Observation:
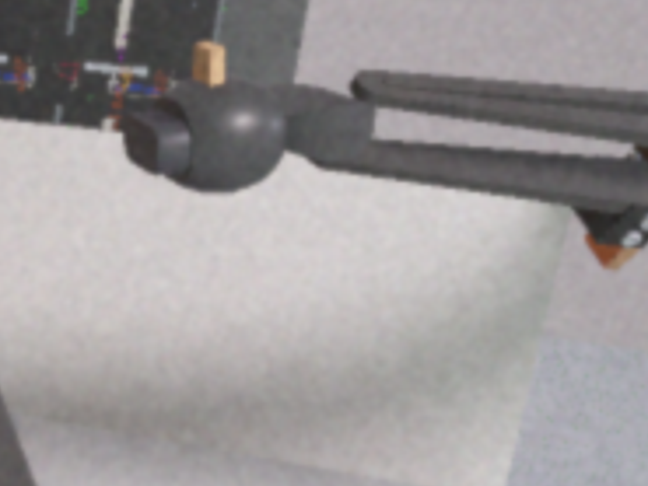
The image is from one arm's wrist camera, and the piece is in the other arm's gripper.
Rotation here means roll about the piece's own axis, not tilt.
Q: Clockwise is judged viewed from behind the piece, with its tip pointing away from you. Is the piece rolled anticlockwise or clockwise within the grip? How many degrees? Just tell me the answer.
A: 30 degrees clockwise

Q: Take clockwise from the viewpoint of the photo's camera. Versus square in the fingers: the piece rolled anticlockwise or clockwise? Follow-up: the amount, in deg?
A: 30 degrees anticlockwise

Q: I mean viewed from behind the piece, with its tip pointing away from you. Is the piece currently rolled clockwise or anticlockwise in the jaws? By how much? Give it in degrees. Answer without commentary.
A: 30 degrees clockwise

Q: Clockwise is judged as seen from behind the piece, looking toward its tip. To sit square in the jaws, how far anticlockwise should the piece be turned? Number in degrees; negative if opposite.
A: 30
